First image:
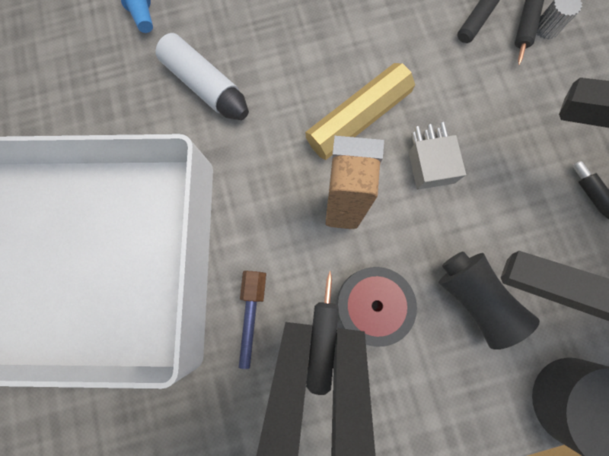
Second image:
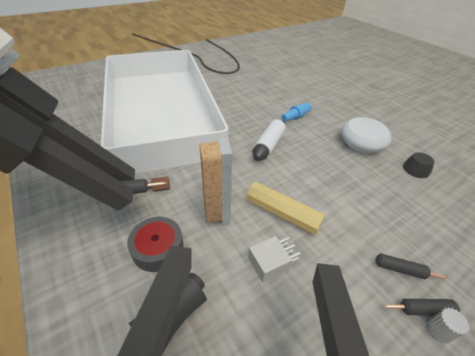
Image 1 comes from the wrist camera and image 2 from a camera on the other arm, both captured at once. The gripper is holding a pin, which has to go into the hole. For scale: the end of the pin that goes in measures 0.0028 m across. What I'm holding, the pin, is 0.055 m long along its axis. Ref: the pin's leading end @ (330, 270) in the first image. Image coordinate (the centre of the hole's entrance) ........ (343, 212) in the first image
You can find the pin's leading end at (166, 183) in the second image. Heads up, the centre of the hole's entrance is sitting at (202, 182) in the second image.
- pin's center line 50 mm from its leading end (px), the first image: (319, 380)
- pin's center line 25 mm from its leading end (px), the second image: (135, 186)
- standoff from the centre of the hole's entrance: 0.0296 m
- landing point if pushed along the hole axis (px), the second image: (202, 179)
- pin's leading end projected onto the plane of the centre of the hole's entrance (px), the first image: (335, 211)
